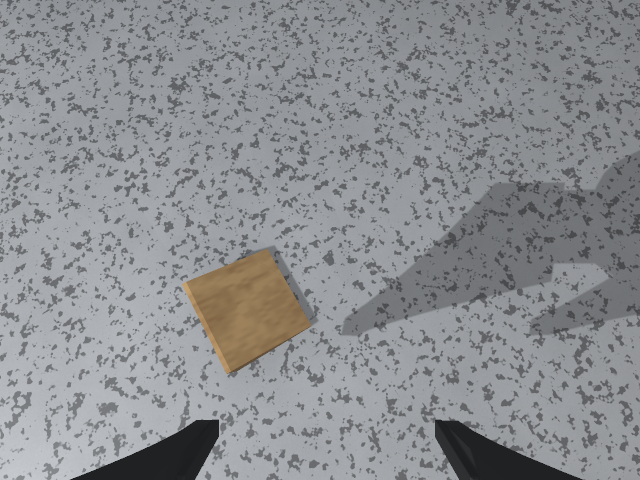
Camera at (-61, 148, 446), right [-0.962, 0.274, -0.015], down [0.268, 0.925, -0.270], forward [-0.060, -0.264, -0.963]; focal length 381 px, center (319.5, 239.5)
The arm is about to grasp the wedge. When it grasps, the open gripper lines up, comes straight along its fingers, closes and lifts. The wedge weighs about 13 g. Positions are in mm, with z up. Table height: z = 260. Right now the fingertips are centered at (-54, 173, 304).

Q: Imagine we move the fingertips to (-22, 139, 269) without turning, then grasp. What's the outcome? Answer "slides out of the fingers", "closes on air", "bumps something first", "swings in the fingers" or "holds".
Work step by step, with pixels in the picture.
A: Open fingertips: (155, 351) and (317, 351)
Their height above the table: 9 mm
Way in: clear.
The fingers overlap it by 12 mm from their tips.
They meet a corner or a slope.
That's too steep for friction to hold.
Answer: slides out of the fingers

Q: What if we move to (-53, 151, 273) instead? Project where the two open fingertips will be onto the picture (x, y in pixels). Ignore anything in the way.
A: (227, 359) and (395, 359)
